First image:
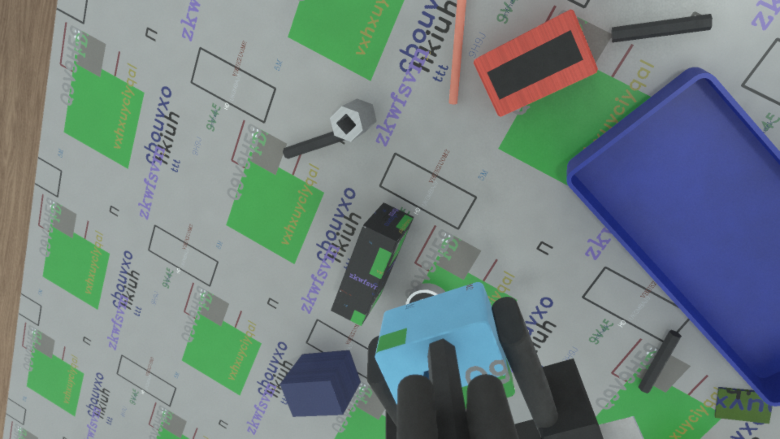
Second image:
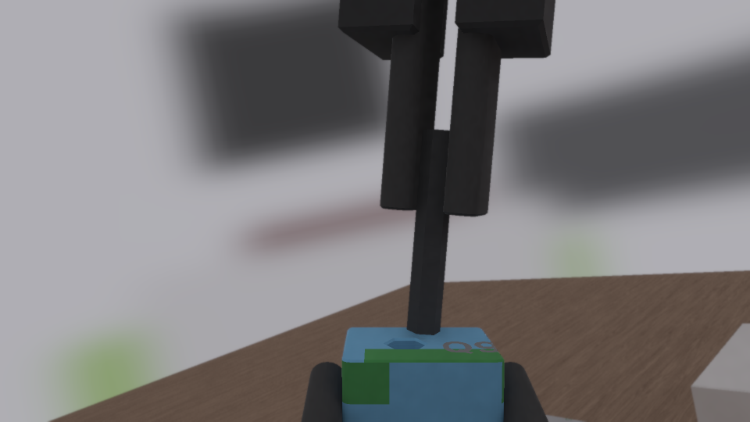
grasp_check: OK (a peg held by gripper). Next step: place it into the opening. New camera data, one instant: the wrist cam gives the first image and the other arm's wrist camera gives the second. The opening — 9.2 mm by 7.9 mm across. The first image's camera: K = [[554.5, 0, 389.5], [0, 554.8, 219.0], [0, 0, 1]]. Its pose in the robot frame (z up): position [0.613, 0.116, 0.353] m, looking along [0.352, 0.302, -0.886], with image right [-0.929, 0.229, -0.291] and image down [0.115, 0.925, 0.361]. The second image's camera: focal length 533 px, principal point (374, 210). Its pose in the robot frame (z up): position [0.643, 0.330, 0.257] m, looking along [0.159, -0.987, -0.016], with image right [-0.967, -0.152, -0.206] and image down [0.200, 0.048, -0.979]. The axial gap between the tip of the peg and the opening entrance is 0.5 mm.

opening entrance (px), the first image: (436, 381)
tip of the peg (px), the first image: (441, 351)
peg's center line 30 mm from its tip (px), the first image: (449, 421)
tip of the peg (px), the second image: (423, 330)
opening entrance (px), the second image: (405, 343)
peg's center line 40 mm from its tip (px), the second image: (436, 167)
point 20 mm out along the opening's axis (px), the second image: (405, 256)
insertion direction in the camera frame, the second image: [0.00, 1.00, 0.05]
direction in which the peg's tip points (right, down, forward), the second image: [-0.07, 1.00, 0.05]
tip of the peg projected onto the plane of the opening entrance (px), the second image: (423, 332)
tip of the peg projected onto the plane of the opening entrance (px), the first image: (441, 350)
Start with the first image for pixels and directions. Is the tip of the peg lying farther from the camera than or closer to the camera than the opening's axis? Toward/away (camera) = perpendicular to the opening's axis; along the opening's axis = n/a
closer
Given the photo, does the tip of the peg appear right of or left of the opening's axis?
right
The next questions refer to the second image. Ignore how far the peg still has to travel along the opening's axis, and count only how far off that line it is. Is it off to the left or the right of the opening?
right
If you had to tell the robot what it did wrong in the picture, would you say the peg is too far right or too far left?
I'd say it's too far right.
